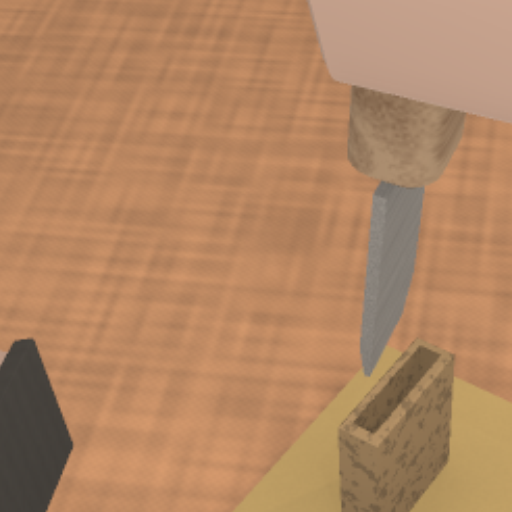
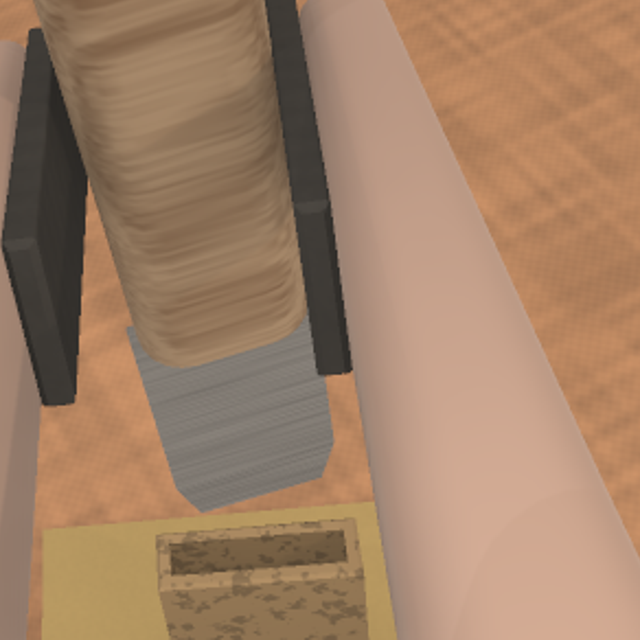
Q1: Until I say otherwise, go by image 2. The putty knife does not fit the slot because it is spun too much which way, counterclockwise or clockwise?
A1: counterclockwise
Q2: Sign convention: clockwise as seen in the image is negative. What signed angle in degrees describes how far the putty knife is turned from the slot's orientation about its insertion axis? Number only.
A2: 11.7
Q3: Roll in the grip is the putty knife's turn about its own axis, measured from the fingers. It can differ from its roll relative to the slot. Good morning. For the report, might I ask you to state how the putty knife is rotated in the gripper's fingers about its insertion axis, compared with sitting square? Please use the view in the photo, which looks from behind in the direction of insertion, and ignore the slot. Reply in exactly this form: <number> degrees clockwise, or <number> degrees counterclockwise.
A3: 11.7 degrees counterclockwise
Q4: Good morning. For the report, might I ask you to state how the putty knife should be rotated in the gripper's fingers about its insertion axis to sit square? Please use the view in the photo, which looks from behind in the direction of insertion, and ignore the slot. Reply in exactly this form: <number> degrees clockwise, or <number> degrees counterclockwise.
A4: 11.7 degrees clockwise
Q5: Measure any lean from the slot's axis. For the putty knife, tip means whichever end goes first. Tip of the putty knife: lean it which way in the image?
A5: Left
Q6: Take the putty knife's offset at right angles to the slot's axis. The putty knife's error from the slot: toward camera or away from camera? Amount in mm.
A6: Away from camera, 3.3 mm.
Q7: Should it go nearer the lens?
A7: Yes
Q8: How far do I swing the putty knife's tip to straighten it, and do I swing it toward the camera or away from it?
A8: 5.8°, toward the camera
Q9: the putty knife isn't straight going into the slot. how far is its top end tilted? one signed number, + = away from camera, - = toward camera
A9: -5.8°
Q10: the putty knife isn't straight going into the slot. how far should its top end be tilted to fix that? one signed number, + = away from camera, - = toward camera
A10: +5.8°
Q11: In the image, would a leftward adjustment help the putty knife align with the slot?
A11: Yes
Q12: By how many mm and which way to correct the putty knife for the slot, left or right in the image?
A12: 1.3 mm left
